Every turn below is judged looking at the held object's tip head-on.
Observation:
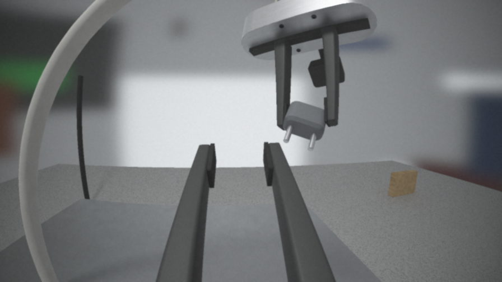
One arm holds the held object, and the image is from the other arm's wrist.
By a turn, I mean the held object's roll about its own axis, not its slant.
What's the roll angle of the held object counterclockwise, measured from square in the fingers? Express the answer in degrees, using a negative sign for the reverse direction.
-31

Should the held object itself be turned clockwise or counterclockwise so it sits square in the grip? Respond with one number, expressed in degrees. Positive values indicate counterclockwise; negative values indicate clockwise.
31
